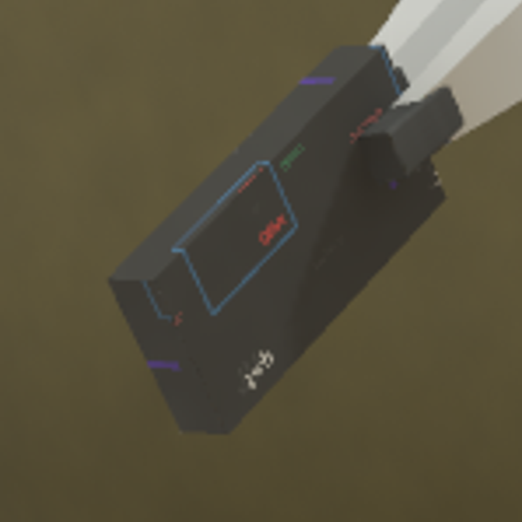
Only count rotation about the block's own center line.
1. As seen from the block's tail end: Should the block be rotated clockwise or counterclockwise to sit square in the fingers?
clockwise

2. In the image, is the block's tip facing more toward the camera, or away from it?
toward

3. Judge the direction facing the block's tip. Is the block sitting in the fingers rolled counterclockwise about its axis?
no

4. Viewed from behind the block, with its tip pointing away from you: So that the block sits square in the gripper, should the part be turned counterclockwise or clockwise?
clockwise

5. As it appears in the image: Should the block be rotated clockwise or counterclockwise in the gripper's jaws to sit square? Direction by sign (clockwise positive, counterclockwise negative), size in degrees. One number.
-8
